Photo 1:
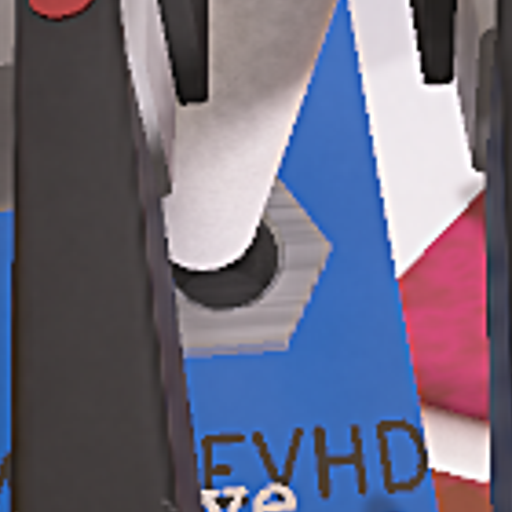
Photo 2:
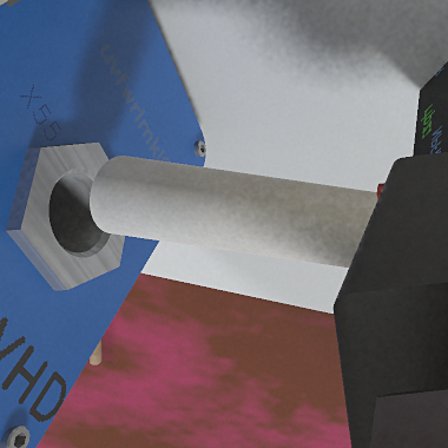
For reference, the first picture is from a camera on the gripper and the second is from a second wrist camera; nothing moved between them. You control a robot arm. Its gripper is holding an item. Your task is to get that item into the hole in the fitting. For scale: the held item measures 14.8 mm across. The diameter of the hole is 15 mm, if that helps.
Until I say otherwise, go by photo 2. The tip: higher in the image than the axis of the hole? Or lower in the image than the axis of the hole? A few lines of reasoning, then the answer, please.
Tip at (119, 194), hole at (83, 212)
Gap along the axis ≈ 7.1 mm
Pushed straight in, it lands at (80, 196)
Its miss has a component of 16.7 px toward the top of the picture
Scale that way ≈ 5.33 px/mm
Offset = 16.7 / 5.33 = 3.1 mm
Answer: higher
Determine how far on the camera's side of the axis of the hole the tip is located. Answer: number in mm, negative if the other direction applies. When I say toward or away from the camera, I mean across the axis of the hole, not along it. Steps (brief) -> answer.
Photo 2: tip at (119, 194), hole at (83, 212)
Photo 1: tip at (202, 213), hole at (223, 251)
Let g be the gap along the axis, d the offset away from photo 2's camera, and s the offset downward in photo 2
s ≈ -3.1 mm
In photo 2 it looks 5.5 mm out along the axis: 0.82 g + 0.57 d + 0.01 s = 5.5
In photo 1 it looks -2.9 mm across the axis (right is positive): 0.57 d + 0.82 s = -2.9
Solving: g = 7.2 mm, d = -0.6 mm
Answer: 0.6
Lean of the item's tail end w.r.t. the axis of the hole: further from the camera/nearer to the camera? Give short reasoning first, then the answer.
If it were straight, the item would be seen about 58° from end-on
It's seen about 55° from end-on
Its tail end leans 58 - 55 = 3° nearer to the camera, so its tip points further from the camera
Answer: nearer
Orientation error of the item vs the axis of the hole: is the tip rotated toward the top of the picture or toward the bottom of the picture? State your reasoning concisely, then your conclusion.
Tip at (119, 194)
30 mm back along its center line: (277, 217)
If it were straight, that would be at (281, 188)
The difference has a component of 28.7 px toward the bottom of the picture
At about 5.29 px/mm, that's 28.7 / 5.29 = 5.4 mm
Its tail end leans asin(5.4 / 30) = 10° that way, so its tip points toward the top of the picture
Answer: up
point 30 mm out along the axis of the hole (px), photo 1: (225, 115)
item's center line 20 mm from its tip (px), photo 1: (221, 142)
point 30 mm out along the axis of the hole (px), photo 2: (246, 206)
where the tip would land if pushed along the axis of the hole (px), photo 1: (202, 242)
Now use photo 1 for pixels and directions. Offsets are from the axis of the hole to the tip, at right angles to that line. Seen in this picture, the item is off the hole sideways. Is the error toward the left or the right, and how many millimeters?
Toward the left, 2.9 mm
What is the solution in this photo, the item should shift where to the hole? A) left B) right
B
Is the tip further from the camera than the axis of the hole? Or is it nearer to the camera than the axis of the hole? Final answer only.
further
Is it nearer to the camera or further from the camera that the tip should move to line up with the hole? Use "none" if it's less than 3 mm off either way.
none
